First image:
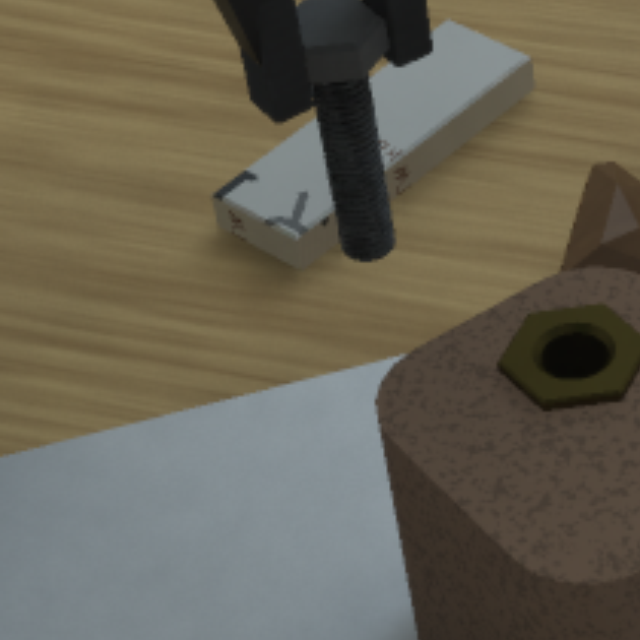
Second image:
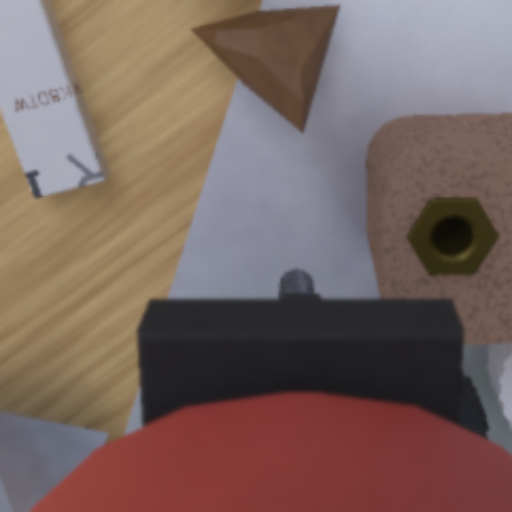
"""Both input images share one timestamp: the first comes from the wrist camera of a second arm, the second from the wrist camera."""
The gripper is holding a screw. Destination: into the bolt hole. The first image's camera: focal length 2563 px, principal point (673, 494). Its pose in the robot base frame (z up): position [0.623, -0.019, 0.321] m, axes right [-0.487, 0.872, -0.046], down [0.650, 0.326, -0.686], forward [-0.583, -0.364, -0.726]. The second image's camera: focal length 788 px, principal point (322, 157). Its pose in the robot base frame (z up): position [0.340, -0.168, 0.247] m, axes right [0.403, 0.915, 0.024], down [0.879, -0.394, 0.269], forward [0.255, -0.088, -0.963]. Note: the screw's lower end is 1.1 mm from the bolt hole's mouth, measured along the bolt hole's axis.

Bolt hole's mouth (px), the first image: (573, 350)
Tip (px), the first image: (368, 245)
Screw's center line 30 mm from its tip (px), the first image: (339, 75)
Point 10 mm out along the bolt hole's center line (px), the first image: (568, 296)
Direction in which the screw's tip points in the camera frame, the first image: [0.05, 0.69, 0.73]
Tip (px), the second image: (296, 284)
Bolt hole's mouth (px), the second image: (453, 238)
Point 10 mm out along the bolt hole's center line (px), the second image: (462, 255)
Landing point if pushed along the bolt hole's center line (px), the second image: (296, 282)
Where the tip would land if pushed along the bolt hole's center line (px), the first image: (369, 250)
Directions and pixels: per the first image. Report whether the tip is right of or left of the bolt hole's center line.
Left
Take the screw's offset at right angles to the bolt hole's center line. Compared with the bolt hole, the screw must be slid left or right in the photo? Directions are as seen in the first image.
Right
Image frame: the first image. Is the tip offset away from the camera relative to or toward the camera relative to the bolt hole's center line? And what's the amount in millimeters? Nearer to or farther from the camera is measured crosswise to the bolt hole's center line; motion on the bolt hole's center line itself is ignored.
Away, 26.3 mm
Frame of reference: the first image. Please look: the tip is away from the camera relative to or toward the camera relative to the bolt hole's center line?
Away
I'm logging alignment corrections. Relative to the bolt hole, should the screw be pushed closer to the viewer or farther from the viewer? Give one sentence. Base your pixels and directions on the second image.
It should be pushed closer to the viewer.
